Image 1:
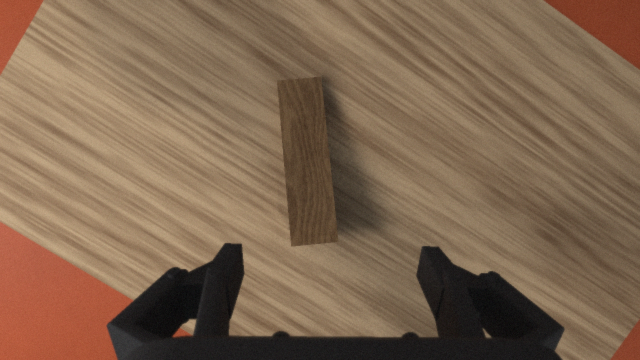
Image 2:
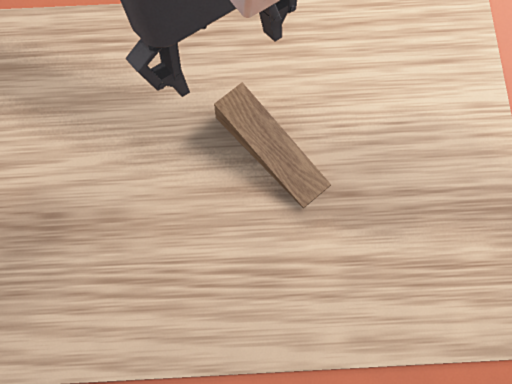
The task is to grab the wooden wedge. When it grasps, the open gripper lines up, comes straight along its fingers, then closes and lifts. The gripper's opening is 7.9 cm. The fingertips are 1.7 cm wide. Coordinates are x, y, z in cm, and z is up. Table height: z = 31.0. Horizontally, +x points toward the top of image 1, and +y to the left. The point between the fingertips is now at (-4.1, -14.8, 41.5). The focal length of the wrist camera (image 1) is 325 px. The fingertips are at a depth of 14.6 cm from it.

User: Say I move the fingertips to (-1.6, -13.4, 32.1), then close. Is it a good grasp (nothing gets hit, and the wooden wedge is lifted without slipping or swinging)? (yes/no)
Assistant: yes

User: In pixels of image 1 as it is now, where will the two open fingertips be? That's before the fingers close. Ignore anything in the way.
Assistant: (250, 184) and (358, 186)

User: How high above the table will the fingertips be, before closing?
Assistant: 1.1 cm

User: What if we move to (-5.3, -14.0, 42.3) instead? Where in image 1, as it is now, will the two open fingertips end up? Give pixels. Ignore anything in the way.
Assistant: (220, 295) and (405, 297)

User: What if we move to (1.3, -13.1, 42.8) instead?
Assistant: (190, 135) and (390, 140)

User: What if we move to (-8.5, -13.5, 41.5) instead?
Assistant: (214, 353) and (387, 354)
